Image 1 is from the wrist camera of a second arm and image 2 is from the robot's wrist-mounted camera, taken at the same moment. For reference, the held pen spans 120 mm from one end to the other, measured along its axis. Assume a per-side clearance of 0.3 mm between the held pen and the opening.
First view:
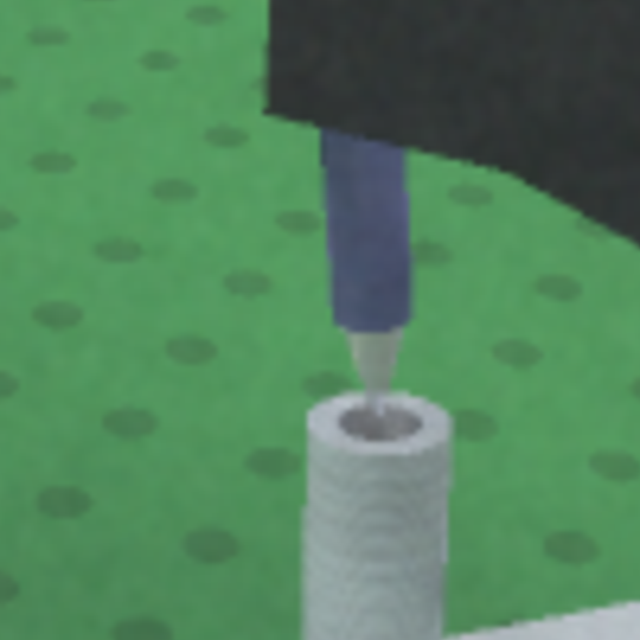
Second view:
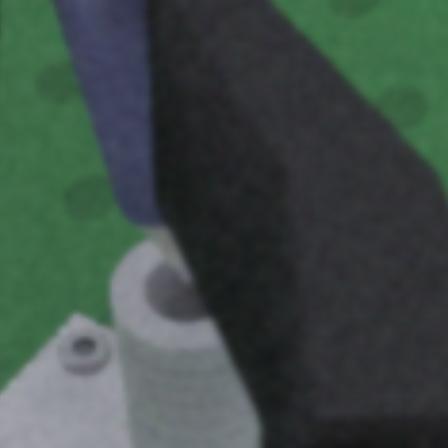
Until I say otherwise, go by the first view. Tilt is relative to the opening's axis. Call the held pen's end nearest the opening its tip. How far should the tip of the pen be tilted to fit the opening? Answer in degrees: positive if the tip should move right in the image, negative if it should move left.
-4°
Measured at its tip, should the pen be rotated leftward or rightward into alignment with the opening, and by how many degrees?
Leftward, 4°
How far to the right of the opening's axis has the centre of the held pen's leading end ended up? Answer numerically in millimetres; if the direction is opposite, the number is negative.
-0.2
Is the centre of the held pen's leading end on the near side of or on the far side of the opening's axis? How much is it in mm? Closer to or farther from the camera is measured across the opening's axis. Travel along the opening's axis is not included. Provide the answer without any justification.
0.0 mm
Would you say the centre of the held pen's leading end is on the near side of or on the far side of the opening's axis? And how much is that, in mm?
0.0 mm
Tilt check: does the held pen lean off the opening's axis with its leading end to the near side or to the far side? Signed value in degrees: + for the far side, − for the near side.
6
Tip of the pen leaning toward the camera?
No
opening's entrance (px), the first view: (379,422)
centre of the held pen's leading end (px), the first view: (378,413)
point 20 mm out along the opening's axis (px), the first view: (382,246)
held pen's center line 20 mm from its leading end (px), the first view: (368,245)
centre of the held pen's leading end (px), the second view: (188,278)
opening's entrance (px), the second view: (190,287)
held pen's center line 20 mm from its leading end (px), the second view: (144,132)
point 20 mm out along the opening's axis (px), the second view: (175,138)
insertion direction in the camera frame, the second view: [0.10, 0.79, 0.60]
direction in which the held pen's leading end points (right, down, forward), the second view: [0.23, 0.78, 0.59]
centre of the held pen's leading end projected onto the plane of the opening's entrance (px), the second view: (188,286)
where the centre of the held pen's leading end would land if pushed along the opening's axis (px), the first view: (377,422)
